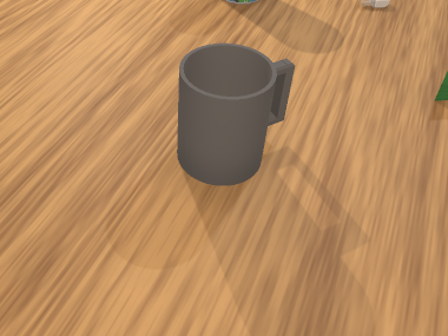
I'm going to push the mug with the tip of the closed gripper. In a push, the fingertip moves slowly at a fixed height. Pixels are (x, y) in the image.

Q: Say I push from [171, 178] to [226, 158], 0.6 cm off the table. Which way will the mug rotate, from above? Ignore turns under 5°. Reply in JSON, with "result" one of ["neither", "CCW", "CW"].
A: {"result": "CCW"}
